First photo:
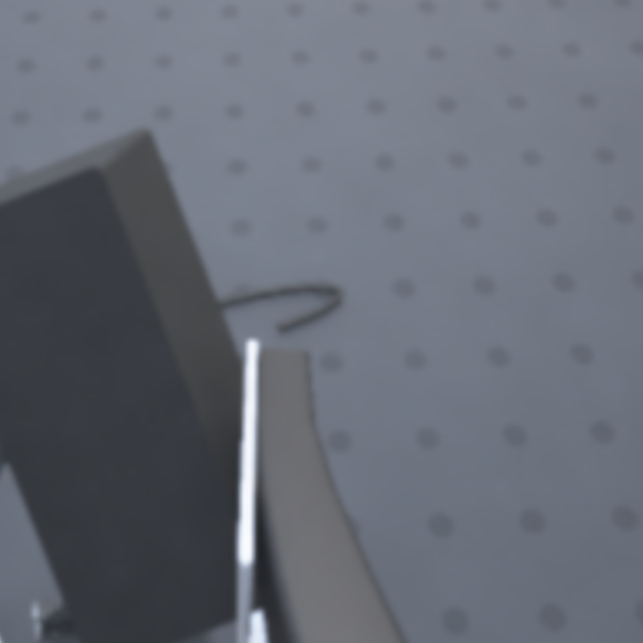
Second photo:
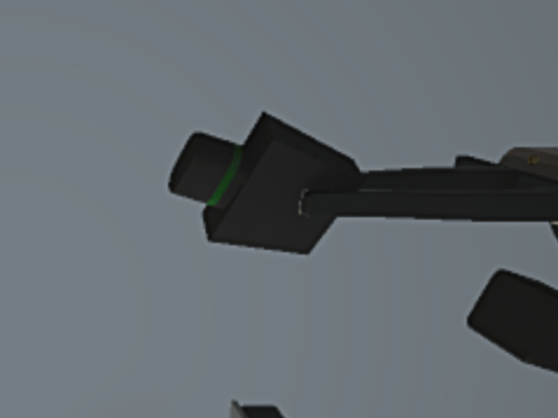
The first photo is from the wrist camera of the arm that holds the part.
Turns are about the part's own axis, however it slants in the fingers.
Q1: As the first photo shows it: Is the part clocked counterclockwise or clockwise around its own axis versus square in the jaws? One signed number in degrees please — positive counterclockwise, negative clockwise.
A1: 22

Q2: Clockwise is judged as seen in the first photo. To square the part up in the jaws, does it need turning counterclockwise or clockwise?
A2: clockwise
